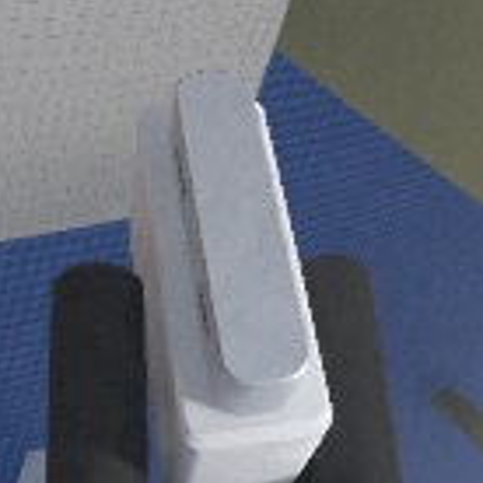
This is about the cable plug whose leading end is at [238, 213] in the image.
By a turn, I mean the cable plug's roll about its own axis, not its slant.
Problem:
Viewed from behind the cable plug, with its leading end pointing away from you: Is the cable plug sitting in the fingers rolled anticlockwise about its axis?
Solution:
No

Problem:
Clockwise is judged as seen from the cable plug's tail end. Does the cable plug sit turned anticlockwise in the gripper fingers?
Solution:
No

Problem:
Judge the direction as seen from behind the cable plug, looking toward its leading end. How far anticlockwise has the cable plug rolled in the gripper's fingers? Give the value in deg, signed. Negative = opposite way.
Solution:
-5.1

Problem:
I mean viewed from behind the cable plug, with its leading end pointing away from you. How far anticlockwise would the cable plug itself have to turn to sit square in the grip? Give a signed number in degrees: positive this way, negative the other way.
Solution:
+5.1
